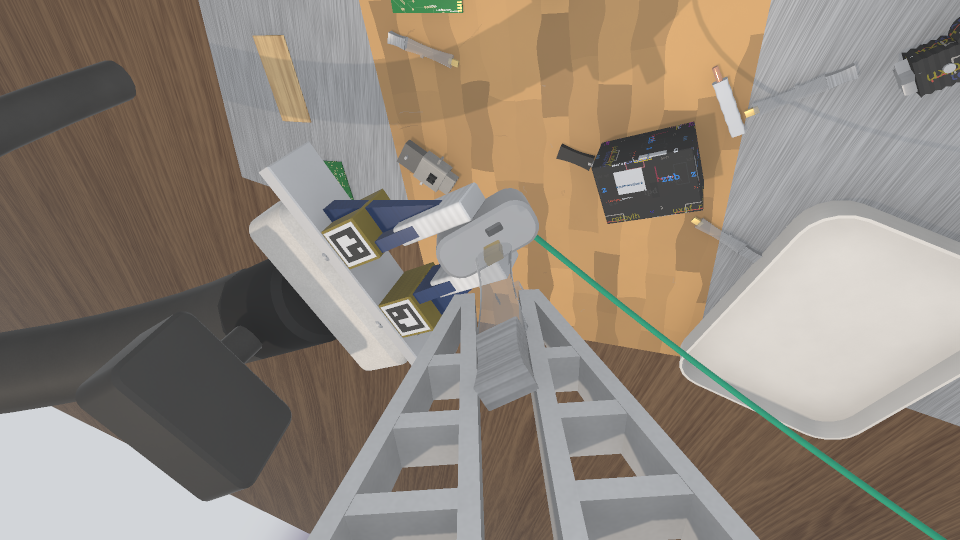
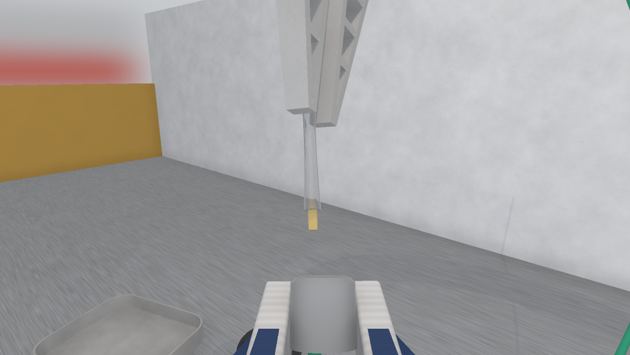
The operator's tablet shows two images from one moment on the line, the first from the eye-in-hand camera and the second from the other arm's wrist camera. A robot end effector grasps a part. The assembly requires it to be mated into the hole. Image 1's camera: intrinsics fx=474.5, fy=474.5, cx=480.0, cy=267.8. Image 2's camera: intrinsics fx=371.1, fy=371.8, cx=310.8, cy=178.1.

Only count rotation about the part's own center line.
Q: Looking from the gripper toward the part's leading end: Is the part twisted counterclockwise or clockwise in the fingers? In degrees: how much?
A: counterclockwise, 25 degrees
